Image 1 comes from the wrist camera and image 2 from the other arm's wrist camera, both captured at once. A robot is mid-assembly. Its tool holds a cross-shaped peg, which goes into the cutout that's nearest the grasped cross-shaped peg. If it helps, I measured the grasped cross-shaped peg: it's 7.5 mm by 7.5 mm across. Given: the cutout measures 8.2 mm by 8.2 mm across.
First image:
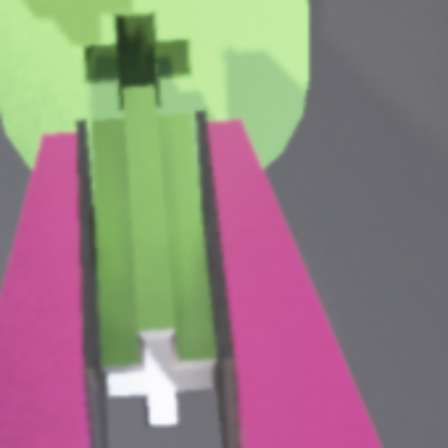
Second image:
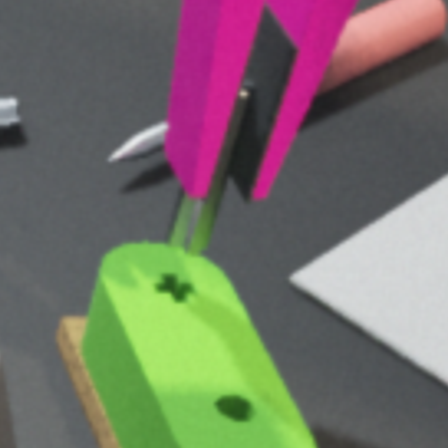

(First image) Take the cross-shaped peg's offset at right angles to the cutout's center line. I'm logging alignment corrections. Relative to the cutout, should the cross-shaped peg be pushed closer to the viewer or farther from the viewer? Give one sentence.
It should be pushed closer to the viewer.
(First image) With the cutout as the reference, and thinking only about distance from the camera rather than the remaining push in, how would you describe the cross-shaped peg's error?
Further from the camera than the target
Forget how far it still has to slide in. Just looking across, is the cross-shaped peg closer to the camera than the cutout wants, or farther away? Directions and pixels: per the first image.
farther away
